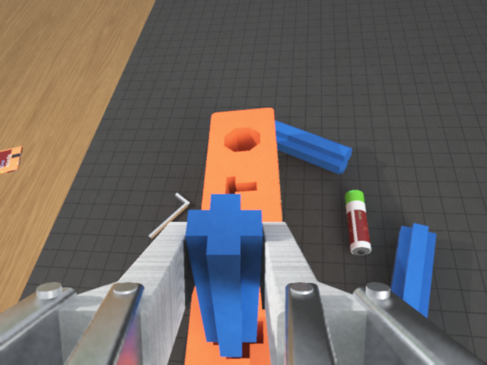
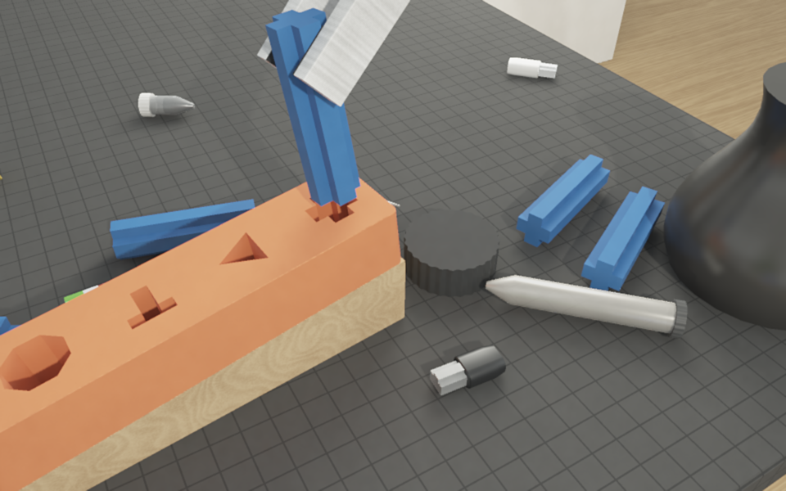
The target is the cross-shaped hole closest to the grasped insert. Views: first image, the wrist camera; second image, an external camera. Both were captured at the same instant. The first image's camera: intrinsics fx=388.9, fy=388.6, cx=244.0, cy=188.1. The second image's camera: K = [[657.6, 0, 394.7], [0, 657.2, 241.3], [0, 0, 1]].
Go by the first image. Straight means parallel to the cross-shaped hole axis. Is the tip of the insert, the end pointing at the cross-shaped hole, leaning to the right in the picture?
No

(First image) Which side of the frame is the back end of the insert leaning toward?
Right

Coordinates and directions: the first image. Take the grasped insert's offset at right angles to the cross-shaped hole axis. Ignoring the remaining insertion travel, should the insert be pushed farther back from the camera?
Yes.

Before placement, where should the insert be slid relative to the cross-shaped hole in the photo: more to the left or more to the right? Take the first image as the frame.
It should be slid more to the right.

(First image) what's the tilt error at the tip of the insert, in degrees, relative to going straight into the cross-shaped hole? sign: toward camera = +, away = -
-3°

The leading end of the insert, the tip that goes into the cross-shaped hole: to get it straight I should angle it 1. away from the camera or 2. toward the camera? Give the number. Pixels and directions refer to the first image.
2
